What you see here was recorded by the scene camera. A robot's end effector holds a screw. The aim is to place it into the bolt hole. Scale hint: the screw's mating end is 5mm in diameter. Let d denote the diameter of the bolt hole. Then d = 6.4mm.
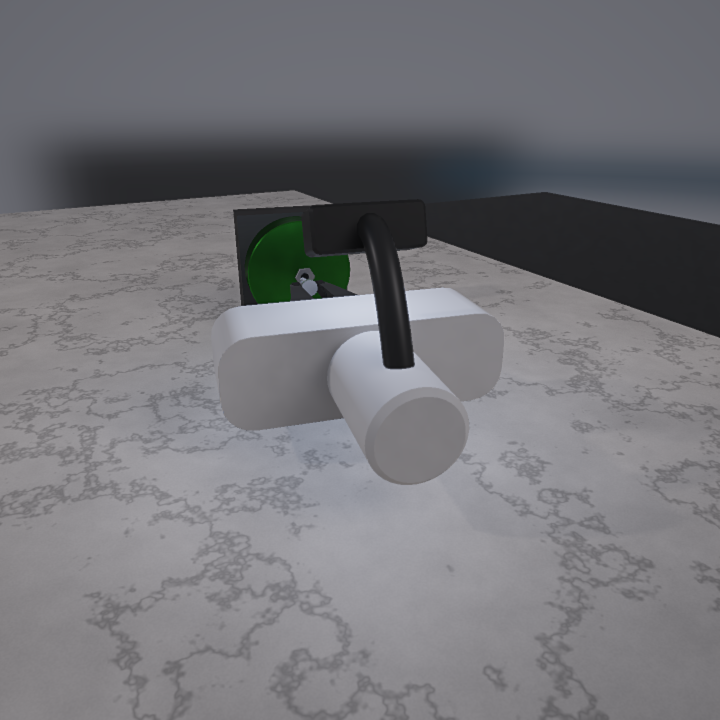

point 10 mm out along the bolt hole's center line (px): (307, 280)
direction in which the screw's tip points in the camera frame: [-0.24, -0.29, 0.93]
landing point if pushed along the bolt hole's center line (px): (300, 277)
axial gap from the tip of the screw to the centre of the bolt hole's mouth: 9 mm
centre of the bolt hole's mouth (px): (305, 277)

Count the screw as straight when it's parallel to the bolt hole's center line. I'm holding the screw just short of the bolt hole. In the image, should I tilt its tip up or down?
Up

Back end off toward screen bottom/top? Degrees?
Toward screen top, 6°
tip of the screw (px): (302, 280)

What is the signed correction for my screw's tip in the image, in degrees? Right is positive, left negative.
-2°

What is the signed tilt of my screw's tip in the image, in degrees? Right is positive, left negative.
2°

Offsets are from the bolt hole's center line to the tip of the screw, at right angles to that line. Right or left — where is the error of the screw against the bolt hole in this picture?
Left

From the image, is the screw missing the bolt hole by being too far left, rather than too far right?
Yes
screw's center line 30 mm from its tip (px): (309, 287)
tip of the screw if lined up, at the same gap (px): (307, 280)
